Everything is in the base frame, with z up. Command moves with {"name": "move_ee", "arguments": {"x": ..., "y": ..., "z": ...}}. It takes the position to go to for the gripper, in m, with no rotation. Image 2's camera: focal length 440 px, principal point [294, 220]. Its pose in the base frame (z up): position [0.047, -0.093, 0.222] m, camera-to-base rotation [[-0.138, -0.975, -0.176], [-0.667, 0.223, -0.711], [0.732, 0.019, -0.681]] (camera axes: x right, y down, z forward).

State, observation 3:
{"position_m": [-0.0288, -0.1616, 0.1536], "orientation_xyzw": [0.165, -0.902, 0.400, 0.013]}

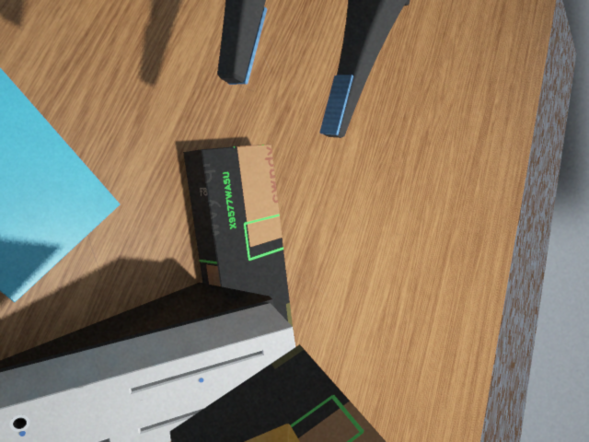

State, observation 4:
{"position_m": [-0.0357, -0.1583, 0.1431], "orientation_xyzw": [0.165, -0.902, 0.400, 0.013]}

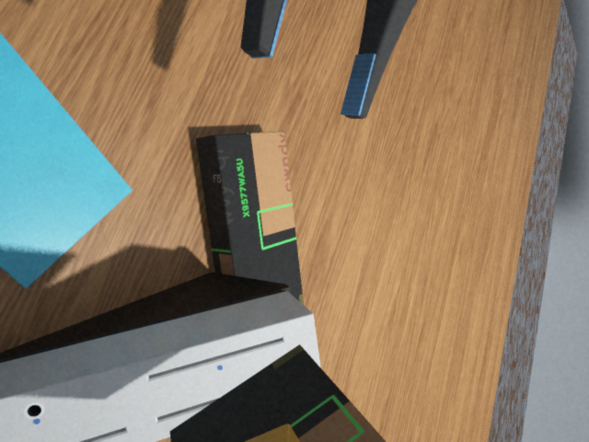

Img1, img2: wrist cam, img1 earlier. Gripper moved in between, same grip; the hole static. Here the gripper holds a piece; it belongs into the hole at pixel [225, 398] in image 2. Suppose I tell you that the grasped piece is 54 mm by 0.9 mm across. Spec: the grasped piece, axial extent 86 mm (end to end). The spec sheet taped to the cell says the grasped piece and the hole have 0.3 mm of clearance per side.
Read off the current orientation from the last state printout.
[0.165, -0.902, 0.400, 0.013]
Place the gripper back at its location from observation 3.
{"name": "move_ee", "arguments": {"x": -0.0288, "y": -0.1616, "z": 0.1536}}
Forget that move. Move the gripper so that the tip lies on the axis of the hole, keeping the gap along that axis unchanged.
{"name": "move_ee", "arguments": {"x": -0.0509, "y": -0.1557, "z": 0.1417}}
